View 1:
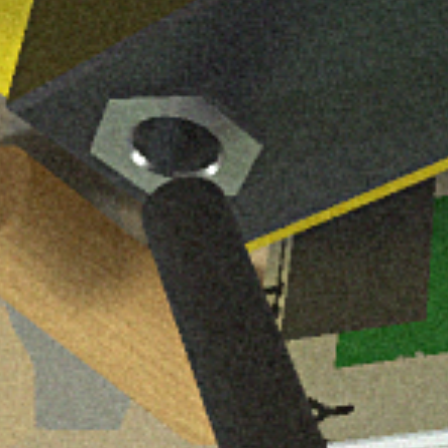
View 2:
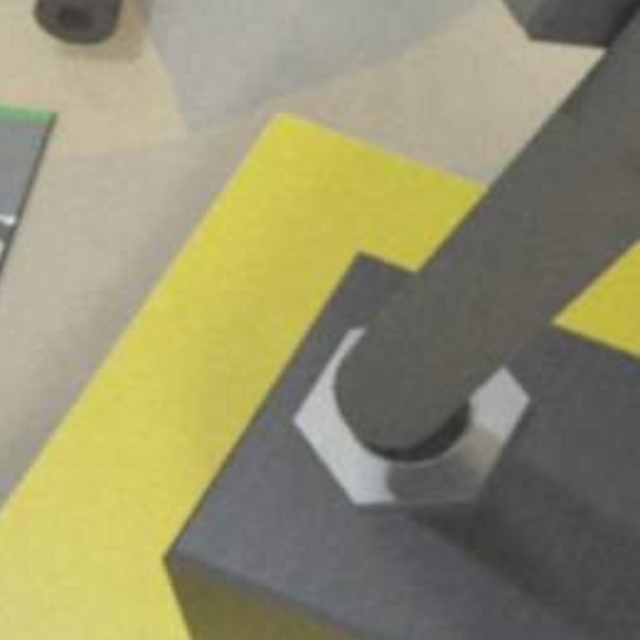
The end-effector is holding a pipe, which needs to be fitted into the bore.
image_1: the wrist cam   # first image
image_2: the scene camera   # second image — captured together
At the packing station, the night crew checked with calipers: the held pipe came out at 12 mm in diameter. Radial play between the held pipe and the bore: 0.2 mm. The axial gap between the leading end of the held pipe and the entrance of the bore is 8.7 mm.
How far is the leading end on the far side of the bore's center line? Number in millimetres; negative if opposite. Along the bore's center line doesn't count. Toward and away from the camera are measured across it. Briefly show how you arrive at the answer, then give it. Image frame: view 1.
View 1: leading end at [184, 211], bore at [175, 148]
View 2: leading end at [390, 391], bore at [412, 409]
Let g be the gap along the axis, d the offset away from view 1's camera, and s the offset to the right in view 1
s ≈ 2.7 mm
In view 1 it looks 8.1 mm out along the axis: 0.79 g + 0.61 d = 8.1
In view 2 it looks -1.8 mm across the axis (right is positive): -1.0 d + 0.06 s = -1.8
Solving: g = 8.7 mm, d = 2.0 mm
=> +2.0
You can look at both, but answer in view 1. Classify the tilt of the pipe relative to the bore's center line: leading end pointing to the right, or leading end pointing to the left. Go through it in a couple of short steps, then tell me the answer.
Leading end at [184, 211]
30 mm back along its center line: [240, 362]
If it were straight, that would be at [150, 400]
The difference has a component of 80.4 px to the right
At about 8.08 px/mm, that's 80.4 / 8.08 = 10.0 mm
Its rear end leans asin(10.0 / 30) = 19° that way, so its leading end points to the left
=> left
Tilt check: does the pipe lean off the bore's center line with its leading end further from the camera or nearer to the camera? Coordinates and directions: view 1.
further
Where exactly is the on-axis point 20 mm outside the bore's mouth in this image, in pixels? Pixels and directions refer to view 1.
[153, 267]
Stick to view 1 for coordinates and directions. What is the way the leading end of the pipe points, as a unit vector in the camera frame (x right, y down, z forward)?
[-0.33, -0.69, 0.64]
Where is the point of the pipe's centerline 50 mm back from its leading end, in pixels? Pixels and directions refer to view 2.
[542, 234]
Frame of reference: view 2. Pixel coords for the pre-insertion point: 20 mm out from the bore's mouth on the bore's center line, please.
[394, 304]
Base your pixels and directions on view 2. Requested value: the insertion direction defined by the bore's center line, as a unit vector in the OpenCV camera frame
[-0.02, 0.60, 0.80]
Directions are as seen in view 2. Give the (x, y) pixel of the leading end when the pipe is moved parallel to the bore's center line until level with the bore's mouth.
[398, 434]
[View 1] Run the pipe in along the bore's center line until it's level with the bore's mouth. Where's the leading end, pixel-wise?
[193, 161]
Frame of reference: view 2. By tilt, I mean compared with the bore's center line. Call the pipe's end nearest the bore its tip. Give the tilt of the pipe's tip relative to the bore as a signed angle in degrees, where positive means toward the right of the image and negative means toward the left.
-17°
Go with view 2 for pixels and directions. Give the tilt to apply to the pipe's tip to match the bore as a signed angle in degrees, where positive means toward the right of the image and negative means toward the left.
+17°
